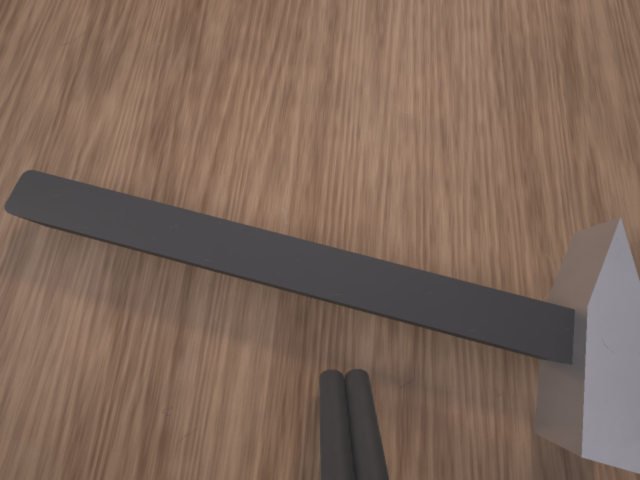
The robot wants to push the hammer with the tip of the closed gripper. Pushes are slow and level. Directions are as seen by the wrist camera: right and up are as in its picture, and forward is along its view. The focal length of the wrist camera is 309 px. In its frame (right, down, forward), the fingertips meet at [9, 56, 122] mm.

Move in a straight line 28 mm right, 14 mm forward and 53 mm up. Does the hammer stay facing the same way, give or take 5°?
No.
